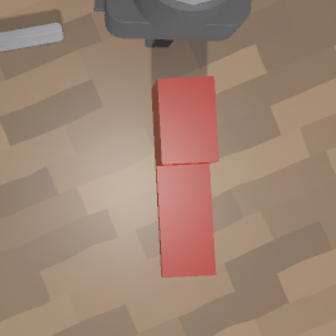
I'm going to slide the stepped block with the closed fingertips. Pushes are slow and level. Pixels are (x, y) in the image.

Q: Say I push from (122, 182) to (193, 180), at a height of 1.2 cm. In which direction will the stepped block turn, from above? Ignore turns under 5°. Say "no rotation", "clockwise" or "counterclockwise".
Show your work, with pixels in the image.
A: In the image, it goes mostly right.
The center of mass is at (183, 146).
The push's line passes below the center of mass.
Pushing right, below the center of mass, turns it counterclockwise.
Answer: counterclockwise
